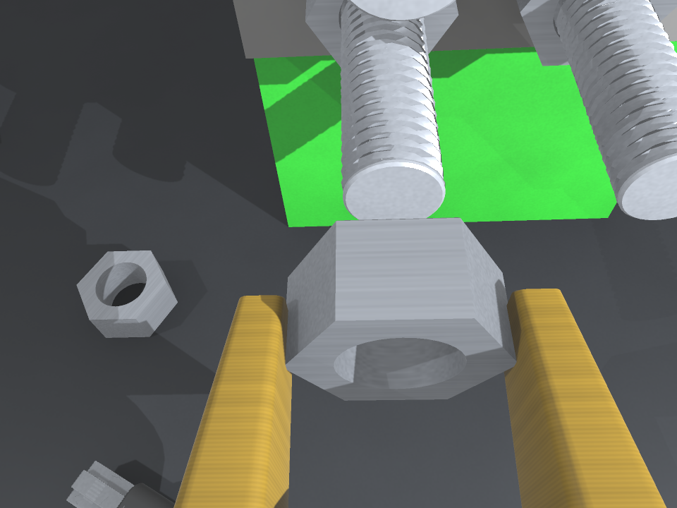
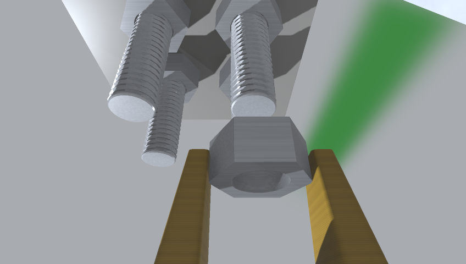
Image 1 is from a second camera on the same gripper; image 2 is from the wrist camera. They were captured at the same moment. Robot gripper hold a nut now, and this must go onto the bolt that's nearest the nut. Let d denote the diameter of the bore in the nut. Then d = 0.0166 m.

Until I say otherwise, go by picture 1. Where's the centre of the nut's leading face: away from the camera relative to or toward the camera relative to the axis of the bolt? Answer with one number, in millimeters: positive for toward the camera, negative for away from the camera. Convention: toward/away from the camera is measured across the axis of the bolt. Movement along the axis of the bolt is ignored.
-0.5
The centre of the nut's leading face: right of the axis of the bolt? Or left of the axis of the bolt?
left
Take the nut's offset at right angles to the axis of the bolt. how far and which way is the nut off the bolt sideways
0.7 mm left
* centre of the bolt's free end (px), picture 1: (393, 199)
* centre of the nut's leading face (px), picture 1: (394, 273)
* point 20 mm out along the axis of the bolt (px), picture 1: (402, 319)
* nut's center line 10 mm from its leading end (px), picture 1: (398, 339)
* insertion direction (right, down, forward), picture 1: [0.00, -0.84, 0.55]
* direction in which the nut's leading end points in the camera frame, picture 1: [0.00, -0.84, 0.55]
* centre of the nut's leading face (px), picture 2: (257, 140)
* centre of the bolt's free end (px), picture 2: (253, 109)
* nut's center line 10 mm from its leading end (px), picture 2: (259, 170)
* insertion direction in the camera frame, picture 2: [0.00, -0.84, 0.55]
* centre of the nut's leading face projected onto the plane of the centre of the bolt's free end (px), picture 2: (255, 108)
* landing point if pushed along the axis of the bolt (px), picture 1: (389, 201)
